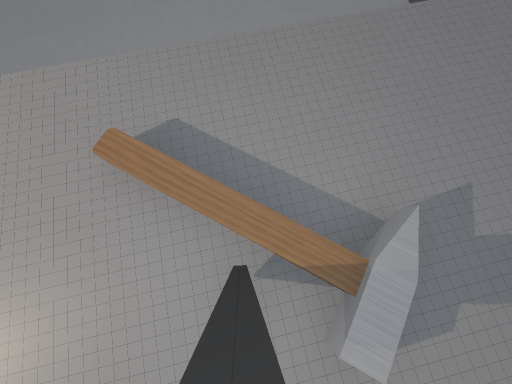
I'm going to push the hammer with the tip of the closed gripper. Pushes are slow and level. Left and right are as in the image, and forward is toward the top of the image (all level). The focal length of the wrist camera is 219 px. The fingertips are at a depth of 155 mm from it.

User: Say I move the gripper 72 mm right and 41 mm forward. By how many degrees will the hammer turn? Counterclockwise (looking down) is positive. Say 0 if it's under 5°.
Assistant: -47
